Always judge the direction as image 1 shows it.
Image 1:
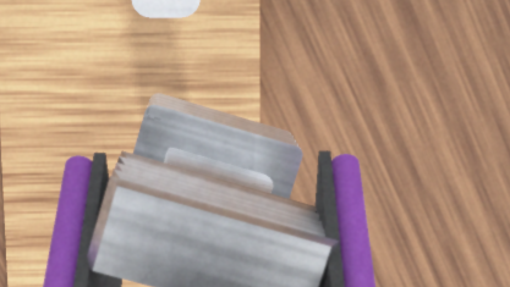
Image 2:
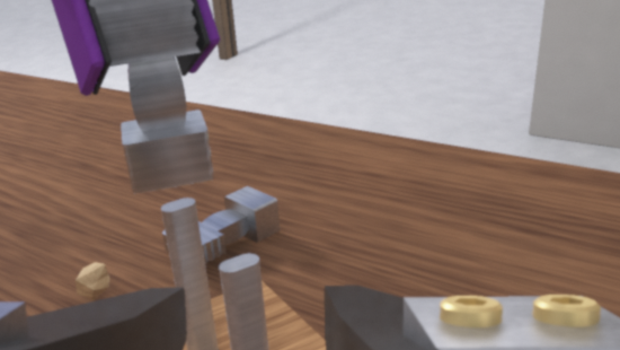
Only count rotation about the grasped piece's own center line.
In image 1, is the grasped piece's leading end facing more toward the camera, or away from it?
Away
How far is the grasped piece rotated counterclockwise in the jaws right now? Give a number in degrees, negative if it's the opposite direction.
-17
